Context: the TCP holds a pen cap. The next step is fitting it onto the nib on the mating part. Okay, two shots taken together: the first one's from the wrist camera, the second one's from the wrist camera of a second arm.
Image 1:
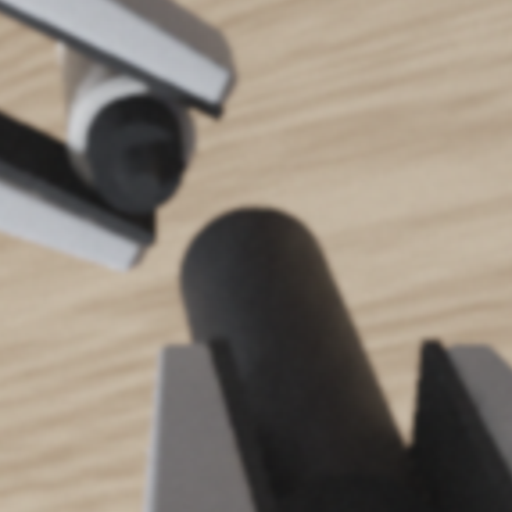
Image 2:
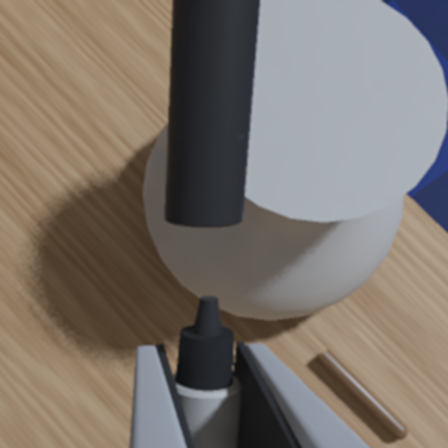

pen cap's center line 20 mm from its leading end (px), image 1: (284, 374)
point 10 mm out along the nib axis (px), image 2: (213, 230)
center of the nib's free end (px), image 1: (143, 188)
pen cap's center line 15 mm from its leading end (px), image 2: (209, 116)
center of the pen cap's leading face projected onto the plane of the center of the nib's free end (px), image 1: (238, 234)
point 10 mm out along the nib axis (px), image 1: (151, 228)
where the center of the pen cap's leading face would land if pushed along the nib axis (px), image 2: (199, 283)
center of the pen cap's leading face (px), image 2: (203, 221)
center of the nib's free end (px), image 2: (209, 298)
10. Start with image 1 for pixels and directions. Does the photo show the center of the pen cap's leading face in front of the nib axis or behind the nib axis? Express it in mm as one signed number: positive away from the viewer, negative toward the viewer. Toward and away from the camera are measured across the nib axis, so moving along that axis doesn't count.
6
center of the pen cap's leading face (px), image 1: (251, 275)
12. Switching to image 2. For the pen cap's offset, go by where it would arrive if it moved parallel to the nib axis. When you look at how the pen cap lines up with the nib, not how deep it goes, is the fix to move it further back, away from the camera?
No
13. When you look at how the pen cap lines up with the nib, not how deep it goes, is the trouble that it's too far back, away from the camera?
Yes
